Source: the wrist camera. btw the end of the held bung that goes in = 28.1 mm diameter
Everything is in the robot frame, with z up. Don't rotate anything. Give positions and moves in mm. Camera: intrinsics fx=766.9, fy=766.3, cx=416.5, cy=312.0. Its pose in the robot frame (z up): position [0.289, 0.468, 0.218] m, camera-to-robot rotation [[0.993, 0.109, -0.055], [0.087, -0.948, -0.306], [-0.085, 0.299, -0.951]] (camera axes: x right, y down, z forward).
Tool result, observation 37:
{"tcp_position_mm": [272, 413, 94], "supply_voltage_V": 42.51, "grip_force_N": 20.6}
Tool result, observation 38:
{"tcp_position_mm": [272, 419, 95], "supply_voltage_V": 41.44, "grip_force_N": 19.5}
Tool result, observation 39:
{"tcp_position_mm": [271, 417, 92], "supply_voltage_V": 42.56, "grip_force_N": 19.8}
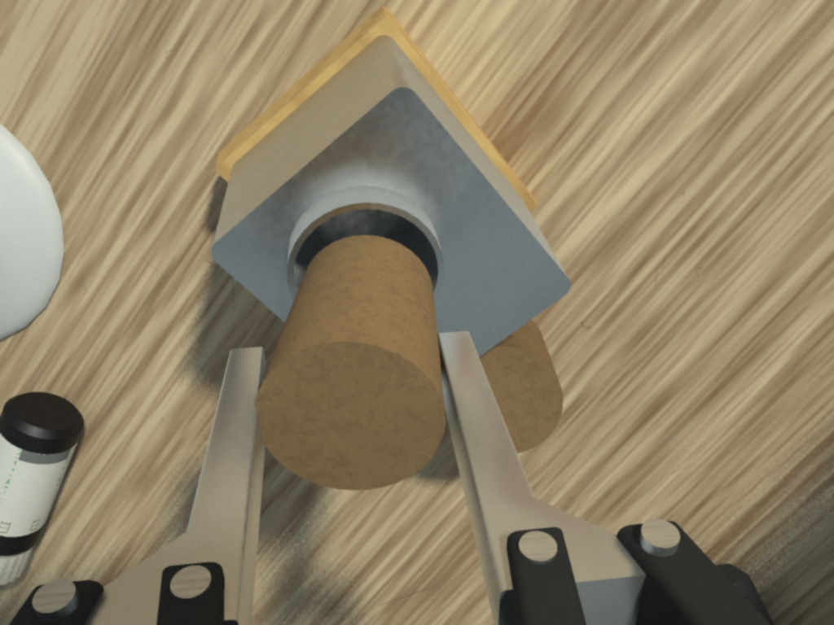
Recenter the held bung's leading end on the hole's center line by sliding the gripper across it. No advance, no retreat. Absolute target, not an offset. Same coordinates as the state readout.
[271, 420, 93]
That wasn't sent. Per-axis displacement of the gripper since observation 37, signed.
[-1, 4, -2]
